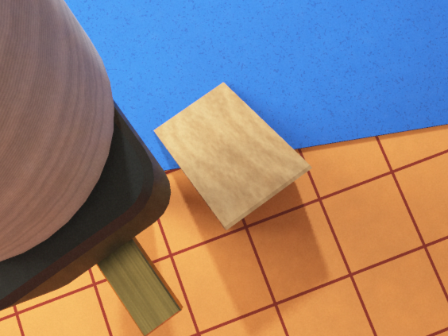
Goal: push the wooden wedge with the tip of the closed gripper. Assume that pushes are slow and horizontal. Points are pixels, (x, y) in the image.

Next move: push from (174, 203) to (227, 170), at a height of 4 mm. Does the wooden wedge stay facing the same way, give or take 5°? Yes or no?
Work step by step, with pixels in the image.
In the image, it goes mostly right.
The center of mass is at (235, 165).
The push's line passes through the center of mass.
Pushing right, through the center of mass, slides it with almost no turn.
Answer: Yes
